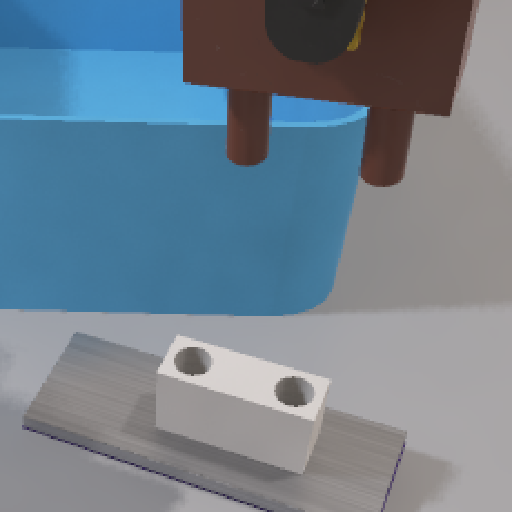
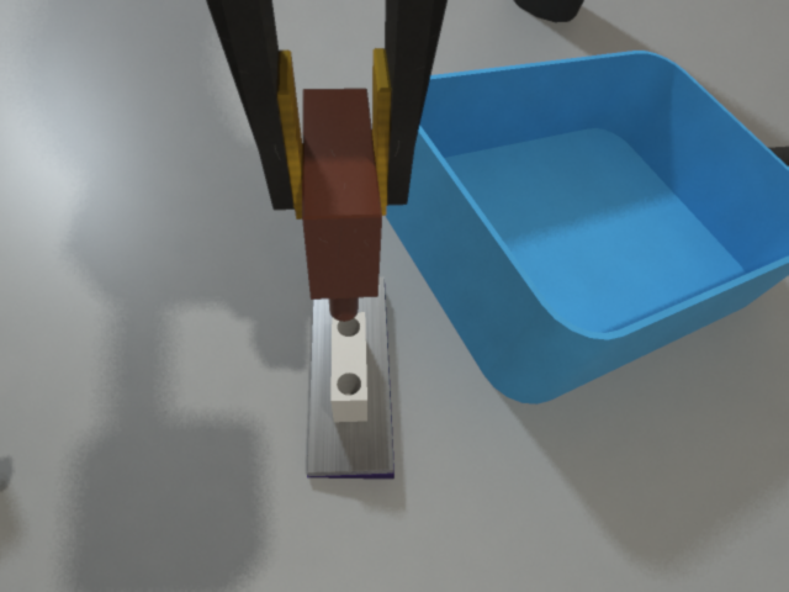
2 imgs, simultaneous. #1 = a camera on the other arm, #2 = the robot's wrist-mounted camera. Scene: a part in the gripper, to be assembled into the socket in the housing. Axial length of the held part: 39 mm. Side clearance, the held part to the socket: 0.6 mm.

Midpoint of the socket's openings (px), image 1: (242, 376)
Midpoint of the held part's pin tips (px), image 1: (312, 166)
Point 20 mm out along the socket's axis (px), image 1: (251, 305)
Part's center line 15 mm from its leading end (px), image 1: (321, 81)
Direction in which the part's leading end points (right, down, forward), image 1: [0.11, 0.66, 0.75]
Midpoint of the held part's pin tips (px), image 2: (342, 275)
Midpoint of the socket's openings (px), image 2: (348, 354)
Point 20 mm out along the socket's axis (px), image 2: (347, 323)
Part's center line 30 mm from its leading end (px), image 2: (339, 182)
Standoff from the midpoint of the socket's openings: 5.40 cm
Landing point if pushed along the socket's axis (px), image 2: (348, 373)
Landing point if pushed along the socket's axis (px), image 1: (276, 387)
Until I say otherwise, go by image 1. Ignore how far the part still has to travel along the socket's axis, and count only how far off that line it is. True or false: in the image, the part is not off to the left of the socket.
True
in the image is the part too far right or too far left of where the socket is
too far right
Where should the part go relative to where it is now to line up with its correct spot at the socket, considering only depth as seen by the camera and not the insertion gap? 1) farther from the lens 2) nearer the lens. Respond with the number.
1
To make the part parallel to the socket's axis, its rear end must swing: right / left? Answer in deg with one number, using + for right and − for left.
3
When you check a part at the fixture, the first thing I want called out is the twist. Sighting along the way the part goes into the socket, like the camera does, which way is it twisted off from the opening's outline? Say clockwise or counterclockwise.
counterclockwise
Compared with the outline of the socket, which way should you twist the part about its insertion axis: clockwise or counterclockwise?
Twist it clockwise.
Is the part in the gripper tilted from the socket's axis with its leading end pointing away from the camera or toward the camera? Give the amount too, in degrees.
Toward, 2 degrees
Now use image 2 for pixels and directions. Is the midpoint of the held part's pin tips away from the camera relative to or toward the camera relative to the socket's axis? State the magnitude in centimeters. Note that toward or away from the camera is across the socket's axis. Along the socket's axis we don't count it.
Toward, 0.70 cm
